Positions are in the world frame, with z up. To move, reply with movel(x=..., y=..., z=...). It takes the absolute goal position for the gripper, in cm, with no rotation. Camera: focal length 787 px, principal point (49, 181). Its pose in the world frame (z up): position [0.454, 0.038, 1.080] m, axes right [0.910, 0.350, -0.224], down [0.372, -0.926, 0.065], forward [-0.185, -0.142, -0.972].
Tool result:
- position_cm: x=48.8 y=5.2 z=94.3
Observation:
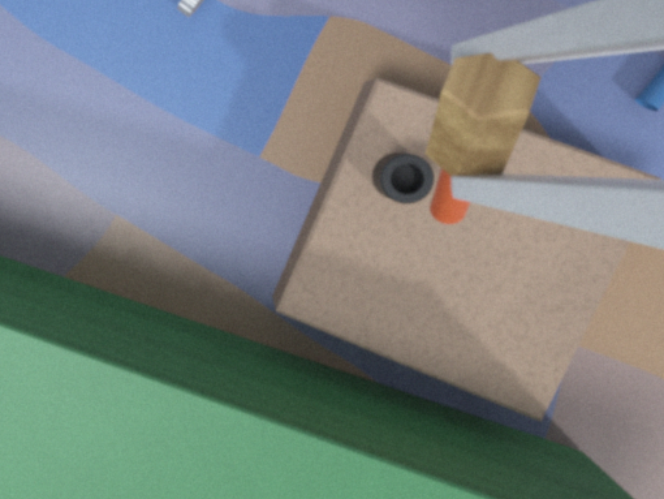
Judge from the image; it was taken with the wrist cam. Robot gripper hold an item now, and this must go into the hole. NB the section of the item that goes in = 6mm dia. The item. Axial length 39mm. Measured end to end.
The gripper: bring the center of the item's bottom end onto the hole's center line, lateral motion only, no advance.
movel(x=48.7, y=5.6, z=94.3)
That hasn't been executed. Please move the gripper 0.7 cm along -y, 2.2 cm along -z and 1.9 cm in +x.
movel(x=50.7, y=4.5, z=92.1)
